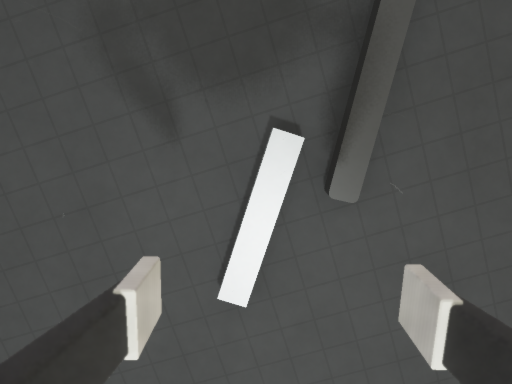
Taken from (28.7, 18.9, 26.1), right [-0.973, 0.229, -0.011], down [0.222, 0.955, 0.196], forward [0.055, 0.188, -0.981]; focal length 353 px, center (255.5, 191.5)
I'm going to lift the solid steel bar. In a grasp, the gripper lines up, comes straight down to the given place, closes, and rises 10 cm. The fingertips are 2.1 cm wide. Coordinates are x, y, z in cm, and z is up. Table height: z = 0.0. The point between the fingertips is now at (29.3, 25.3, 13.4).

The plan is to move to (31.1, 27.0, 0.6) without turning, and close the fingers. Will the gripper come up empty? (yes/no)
no

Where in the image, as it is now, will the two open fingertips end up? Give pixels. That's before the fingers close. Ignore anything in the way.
(191, 233) and (314, 237)
